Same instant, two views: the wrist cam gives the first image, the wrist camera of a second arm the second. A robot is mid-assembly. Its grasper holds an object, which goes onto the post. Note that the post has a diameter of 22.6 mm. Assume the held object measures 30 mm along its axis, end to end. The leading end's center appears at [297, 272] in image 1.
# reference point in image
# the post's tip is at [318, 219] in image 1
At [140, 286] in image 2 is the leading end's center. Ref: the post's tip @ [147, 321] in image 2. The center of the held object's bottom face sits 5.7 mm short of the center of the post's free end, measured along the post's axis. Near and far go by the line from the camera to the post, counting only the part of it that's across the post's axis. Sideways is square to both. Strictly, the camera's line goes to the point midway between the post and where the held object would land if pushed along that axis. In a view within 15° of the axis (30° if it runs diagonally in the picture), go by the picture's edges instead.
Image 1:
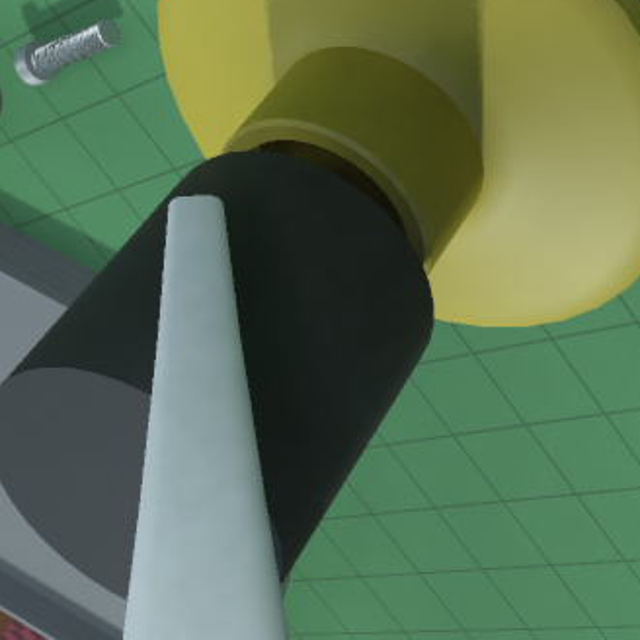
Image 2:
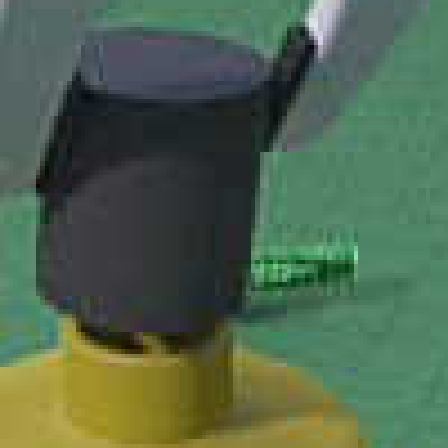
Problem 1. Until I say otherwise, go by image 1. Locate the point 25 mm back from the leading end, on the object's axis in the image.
[160, 458]

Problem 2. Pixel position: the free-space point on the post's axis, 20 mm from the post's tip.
[209, 364]

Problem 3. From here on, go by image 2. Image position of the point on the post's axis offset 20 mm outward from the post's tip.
[147, 178]

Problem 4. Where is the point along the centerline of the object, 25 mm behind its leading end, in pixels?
[155, 100]

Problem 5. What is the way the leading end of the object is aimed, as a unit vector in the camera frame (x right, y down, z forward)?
[-0.03, 0.88, 0.48]

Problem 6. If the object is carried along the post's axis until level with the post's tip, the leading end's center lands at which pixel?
[140, 326]

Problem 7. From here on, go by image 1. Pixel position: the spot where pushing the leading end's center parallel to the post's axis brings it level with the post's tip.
[326, 233]

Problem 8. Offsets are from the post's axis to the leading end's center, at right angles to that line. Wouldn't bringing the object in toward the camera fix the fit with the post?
Yes

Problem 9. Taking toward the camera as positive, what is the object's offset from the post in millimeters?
-1.0 mm

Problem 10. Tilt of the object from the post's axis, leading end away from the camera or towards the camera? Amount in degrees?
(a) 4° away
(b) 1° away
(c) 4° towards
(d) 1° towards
a

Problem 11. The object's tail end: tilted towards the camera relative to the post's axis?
Yes

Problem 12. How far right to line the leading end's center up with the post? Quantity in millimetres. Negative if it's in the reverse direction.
-1.4
